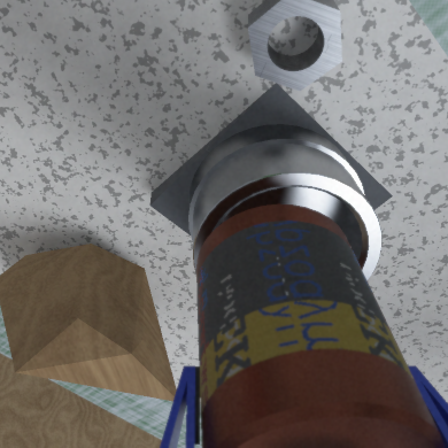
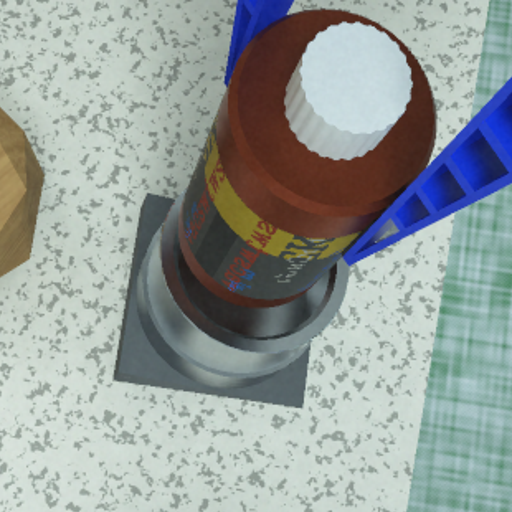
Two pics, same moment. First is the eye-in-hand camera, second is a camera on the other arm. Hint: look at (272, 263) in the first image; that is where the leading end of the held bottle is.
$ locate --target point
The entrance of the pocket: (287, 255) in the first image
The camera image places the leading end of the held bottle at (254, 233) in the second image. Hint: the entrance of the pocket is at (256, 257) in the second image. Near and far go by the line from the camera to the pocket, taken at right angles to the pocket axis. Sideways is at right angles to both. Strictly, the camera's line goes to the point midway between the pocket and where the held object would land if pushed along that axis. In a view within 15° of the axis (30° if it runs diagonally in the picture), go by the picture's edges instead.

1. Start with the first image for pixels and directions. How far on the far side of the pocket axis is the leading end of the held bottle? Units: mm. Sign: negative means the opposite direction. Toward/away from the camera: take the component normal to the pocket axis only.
-3
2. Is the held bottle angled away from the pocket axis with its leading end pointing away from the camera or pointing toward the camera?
toward
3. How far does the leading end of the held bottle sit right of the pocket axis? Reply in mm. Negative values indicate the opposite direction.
-6
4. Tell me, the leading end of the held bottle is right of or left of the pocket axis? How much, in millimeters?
left, 6 mm
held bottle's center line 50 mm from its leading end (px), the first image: (300, 381)
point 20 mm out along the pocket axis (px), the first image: (297, 290)
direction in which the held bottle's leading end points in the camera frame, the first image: [-0.03, -0.52, 0.85]
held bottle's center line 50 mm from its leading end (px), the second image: (302, 160)
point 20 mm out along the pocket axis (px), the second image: (275, 232)
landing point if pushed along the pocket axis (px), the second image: (248, 241)
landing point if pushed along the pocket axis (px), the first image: (269, 253)
